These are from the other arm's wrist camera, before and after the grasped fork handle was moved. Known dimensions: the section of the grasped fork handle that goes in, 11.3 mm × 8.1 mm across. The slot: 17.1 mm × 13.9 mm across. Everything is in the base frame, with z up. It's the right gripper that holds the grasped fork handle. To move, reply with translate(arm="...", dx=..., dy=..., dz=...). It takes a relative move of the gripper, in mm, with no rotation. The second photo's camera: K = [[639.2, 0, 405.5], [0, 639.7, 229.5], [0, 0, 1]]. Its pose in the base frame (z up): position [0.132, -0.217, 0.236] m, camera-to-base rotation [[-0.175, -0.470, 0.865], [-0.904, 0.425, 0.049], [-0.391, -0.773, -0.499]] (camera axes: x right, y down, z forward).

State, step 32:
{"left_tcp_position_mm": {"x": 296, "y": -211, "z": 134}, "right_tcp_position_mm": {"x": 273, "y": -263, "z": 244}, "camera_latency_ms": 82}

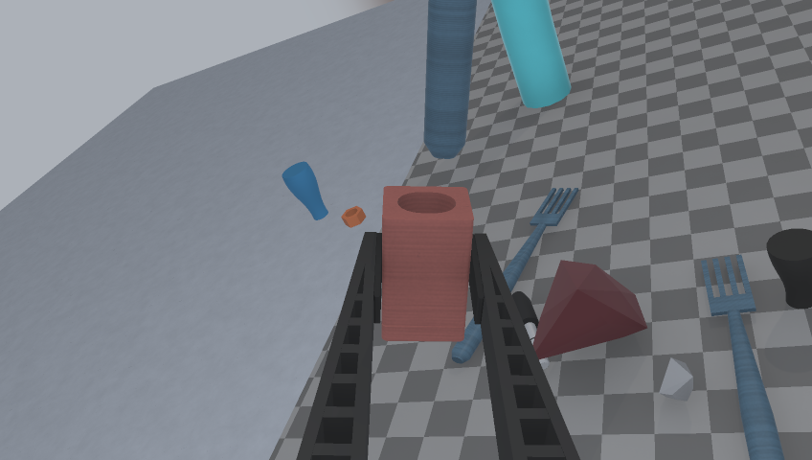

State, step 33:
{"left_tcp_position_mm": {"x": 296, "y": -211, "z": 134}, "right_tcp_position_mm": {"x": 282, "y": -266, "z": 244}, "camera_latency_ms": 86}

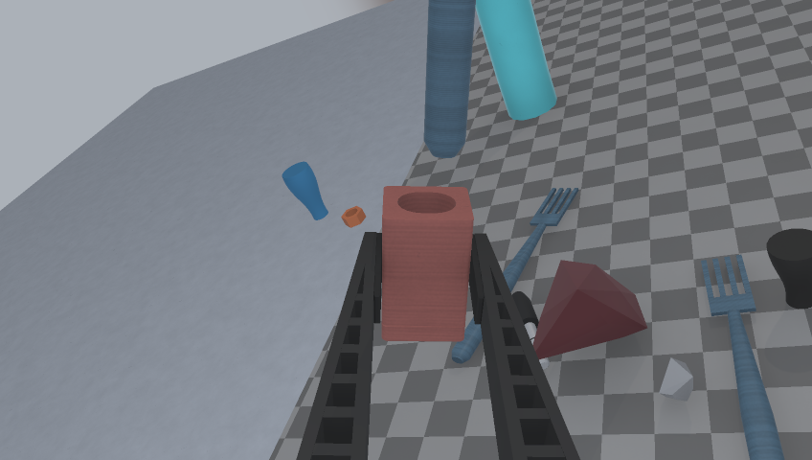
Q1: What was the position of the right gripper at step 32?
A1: {"x": 273, "y": -263, "z": 244}

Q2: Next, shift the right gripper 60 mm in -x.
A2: translate(arm="right", dx=-60, dy=0, dz=0)
